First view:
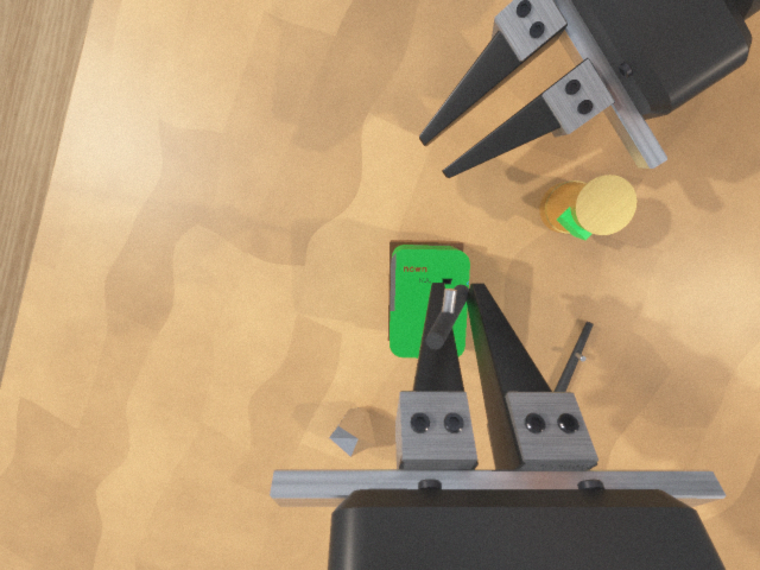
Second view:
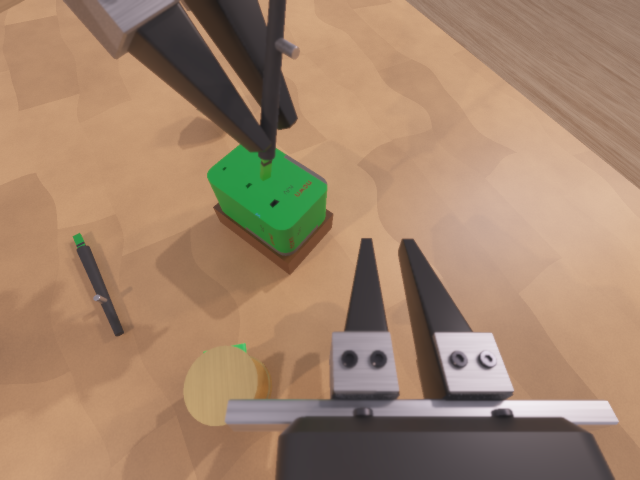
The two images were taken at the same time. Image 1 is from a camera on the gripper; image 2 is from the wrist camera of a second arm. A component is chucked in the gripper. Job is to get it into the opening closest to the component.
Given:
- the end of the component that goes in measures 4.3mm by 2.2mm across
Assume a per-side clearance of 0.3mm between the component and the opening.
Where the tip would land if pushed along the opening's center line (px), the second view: (271, 210)

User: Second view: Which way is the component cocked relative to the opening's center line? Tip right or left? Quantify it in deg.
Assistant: 12° left

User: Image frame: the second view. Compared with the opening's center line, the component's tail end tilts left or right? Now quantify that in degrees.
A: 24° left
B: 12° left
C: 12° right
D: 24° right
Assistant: C

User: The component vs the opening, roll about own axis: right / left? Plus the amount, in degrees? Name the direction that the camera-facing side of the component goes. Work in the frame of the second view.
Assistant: Unclear from this view: probably between 22° left and 9° right. A closer look or another angle would help.
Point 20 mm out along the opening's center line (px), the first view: (453, 289)
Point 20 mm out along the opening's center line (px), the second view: (269, 176)
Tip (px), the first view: (463, 287)

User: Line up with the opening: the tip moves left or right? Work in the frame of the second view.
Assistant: Right

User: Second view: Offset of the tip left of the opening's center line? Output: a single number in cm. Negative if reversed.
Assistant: +0.2

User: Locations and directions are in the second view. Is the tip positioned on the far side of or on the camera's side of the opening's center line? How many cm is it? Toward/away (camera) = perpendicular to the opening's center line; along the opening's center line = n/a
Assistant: 0.4 cm to the camera's side
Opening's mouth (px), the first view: (447, 281)
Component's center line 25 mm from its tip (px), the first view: (456, 300)
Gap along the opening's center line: 2.4 cm
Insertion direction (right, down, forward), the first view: [0.05, -0.19, 0.98]
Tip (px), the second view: (264, 177)
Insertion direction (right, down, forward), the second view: [-0.02, 0.46, 0.89]
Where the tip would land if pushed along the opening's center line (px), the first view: (455, 278)
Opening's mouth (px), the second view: (274, 203)

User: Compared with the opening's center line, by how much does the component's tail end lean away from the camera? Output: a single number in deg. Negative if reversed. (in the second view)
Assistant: +9

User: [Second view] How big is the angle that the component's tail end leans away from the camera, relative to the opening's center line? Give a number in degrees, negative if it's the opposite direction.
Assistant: +9
